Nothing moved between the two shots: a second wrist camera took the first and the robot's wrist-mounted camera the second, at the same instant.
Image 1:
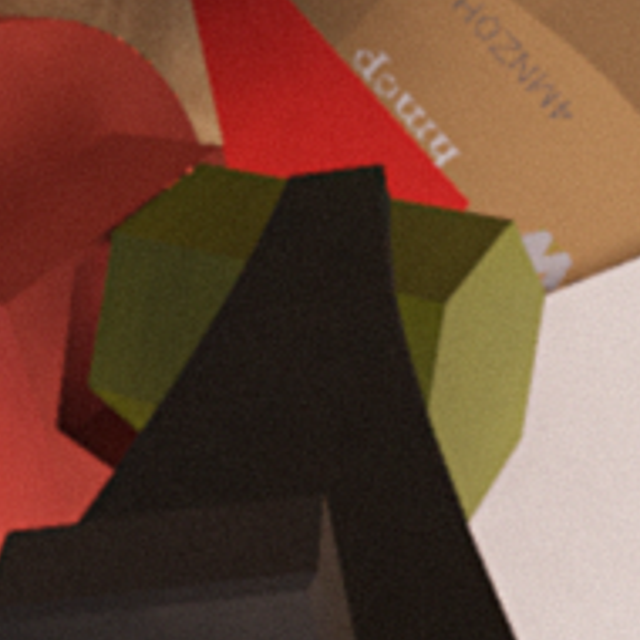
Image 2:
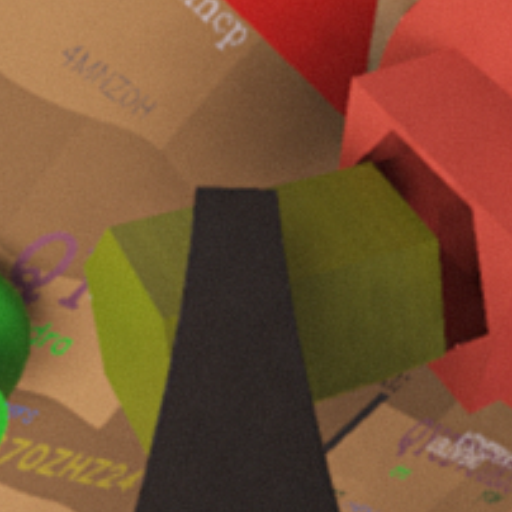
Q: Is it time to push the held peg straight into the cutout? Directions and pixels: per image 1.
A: Not yet. Tilt the held peg's back end 2° toward the top of the picture and 5° to the near side, pivoting on its leading end. Shift the held peg 5.1 mm toward the bottom of the picture and 2.2 mm to the far side. Then slide it straight in.
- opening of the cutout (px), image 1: (156, 341)
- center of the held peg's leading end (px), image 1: (178, 303)
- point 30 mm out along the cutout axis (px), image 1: (357, 384)
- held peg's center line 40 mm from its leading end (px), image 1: (473, 374)
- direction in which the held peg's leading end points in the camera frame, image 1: [-0.89, -0.15, 0.43]
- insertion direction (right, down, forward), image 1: [-0.86, -0.10, 0.49]
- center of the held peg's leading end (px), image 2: (380, 274)
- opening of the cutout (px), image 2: (411, 248)
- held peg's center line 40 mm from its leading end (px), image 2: (142, 346)
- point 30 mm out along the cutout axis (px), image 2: (239, 317)
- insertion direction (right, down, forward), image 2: [0.86, -0.34, 0.37]
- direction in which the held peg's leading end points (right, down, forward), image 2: [0.88, -0.26, 0.40]
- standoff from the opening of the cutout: 3.8 mm
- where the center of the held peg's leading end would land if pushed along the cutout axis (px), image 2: (400, 266)
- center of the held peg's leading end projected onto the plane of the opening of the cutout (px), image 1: (154, 299)
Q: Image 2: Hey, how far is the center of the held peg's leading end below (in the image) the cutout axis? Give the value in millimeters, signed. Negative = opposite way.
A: +1.9
